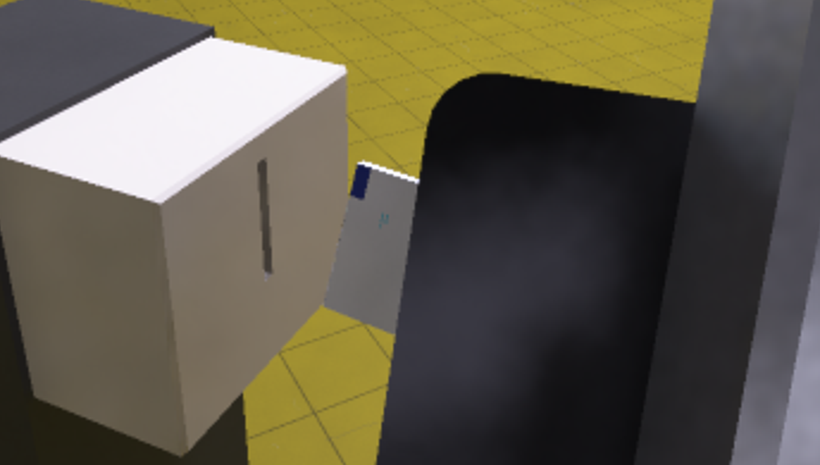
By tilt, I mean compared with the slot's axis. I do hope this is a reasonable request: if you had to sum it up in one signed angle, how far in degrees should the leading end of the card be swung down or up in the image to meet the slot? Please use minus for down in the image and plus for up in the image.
-3.8°
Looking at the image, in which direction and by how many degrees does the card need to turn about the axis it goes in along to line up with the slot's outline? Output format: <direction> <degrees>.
counterclockwise 21.0
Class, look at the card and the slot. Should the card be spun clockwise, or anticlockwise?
anticlockwise
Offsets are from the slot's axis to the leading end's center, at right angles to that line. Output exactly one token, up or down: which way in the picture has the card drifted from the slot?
up
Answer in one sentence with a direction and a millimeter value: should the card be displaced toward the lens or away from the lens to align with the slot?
It should be displaced 9.0 mm away from the lens.
